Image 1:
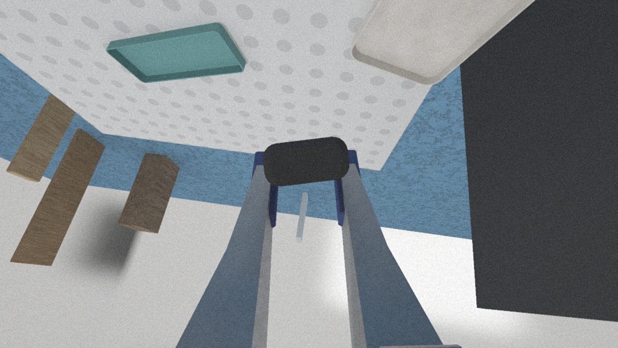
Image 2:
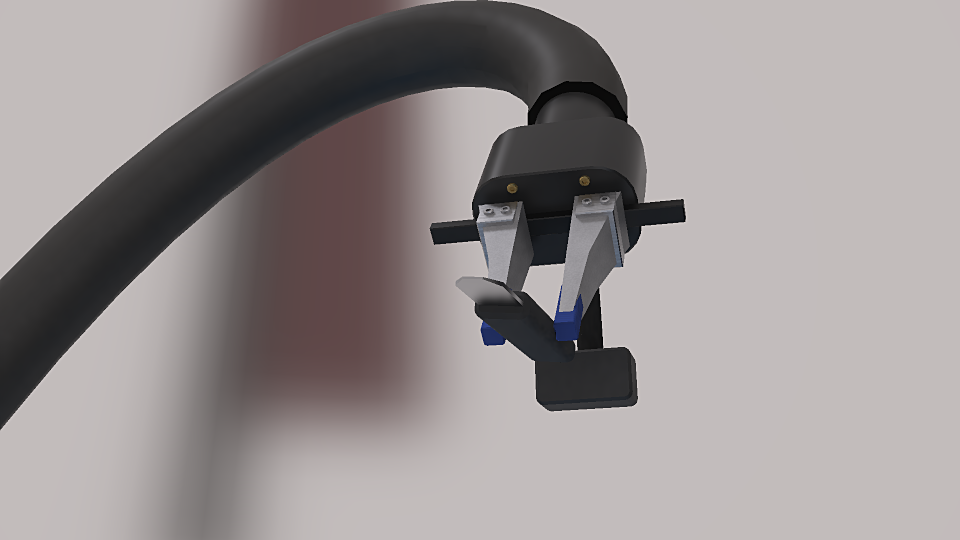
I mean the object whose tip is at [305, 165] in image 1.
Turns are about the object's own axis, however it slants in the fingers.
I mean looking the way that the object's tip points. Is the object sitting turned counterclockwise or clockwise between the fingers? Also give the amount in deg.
Counterclockwise, 6 deg
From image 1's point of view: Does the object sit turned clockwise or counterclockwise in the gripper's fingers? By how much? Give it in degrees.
Counterclockwise, 6 deg
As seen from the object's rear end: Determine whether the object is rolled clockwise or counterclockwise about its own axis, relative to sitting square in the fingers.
Counterclockwise
